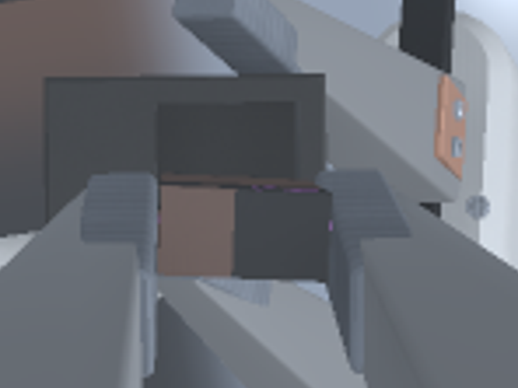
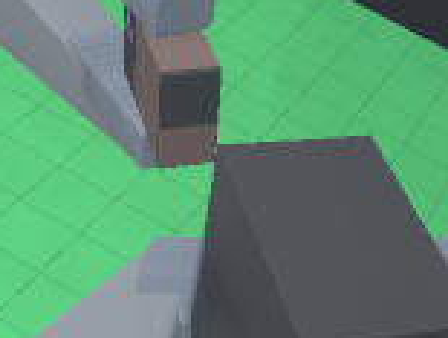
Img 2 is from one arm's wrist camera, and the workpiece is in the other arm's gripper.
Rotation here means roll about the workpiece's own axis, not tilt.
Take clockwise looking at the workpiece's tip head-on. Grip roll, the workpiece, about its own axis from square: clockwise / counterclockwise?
Counterclockwise
